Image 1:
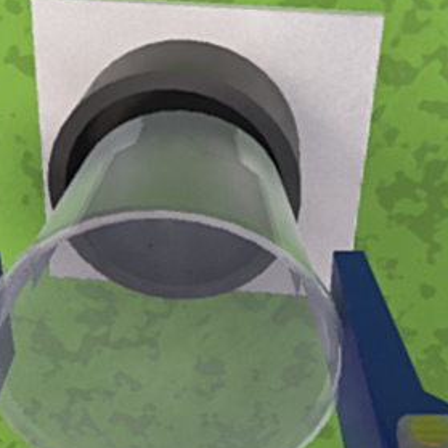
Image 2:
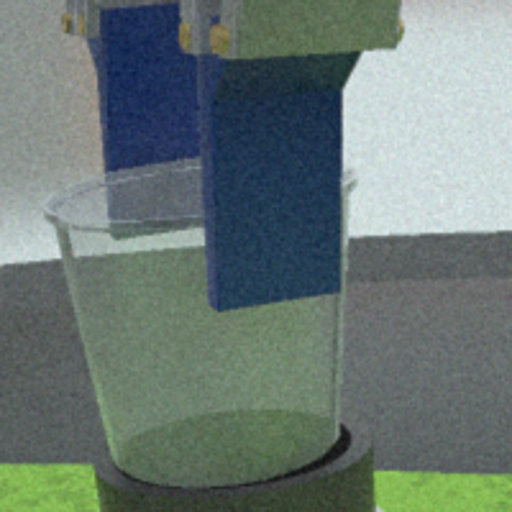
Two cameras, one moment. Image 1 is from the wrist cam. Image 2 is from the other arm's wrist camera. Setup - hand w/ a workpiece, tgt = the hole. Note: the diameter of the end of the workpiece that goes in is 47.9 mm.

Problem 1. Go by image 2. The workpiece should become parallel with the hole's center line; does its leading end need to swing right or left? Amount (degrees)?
Left, 1 degree
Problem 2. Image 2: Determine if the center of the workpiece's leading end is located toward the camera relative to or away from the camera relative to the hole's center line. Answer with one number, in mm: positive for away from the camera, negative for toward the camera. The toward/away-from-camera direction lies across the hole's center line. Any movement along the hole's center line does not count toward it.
-2.4
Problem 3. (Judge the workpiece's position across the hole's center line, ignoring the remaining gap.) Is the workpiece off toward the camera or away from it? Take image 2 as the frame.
toward
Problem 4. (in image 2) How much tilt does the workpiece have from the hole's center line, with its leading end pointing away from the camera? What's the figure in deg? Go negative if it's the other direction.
4
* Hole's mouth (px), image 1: (173, 193)
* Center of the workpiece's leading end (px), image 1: (180, 207)
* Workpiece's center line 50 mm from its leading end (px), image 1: (164, 351)
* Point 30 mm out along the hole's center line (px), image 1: (153, 261)
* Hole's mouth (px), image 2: (232, 445)
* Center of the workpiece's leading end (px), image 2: (225, 437)
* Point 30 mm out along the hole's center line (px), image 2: (220, 308)
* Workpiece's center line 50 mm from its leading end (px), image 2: (201, 204)
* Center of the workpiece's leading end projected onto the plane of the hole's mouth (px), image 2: (226, 450)
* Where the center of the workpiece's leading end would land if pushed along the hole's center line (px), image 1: (181, 201)
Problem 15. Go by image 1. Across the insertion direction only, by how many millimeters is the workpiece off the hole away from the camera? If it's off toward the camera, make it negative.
+1.5 mm
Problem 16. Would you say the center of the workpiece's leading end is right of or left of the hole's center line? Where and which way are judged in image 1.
Right
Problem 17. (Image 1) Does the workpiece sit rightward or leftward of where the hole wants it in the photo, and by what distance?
Rightward, 2.4 mm
